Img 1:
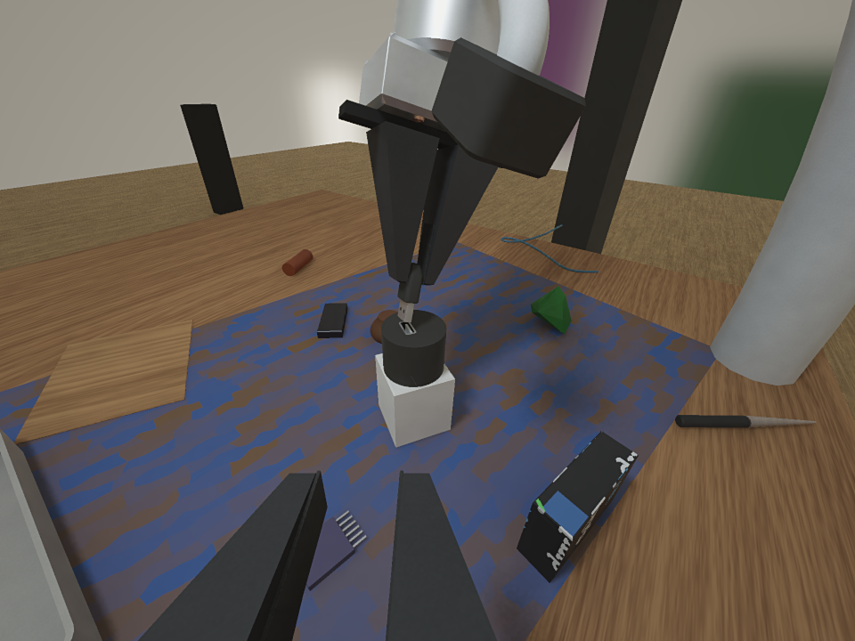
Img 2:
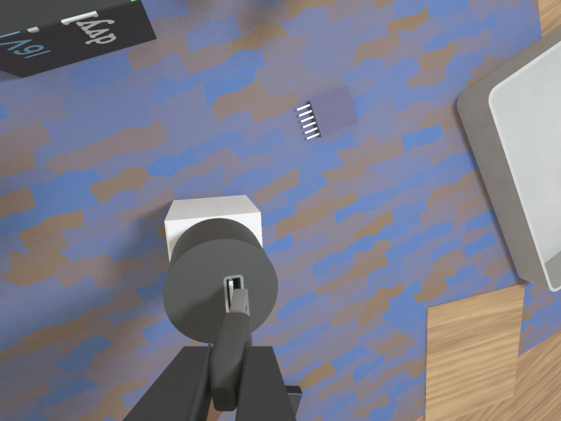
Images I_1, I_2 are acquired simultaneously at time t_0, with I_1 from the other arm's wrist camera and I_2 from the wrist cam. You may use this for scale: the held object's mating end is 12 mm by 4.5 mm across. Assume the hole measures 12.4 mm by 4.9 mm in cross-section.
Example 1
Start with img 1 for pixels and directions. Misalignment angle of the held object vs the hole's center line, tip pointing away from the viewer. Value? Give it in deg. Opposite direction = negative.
-18
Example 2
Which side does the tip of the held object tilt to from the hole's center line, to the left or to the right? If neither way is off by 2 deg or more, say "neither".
left
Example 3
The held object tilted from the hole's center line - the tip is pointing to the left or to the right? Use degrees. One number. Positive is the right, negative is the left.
-10
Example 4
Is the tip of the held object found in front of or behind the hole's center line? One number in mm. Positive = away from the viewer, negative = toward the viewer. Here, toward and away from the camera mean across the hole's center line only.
0
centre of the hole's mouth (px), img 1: [407, 327]
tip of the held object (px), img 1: [404, 319]
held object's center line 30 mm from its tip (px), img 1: [412, 269]
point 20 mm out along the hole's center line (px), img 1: [407, 299]
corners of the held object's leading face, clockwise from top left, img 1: [397, 316], [404, 316], [411, 322], [404, 322]
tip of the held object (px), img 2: [242, 302]
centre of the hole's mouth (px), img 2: [234, 294]
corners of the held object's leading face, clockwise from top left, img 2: [234, 288], [247, 288], [249, 315], [236, 315]
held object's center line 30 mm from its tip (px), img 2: [226, 385]
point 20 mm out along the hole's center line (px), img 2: [241, 325]
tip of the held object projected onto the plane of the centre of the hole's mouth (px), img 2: [239, 293]
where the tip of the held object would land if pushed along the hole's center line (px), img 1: [404, 328]
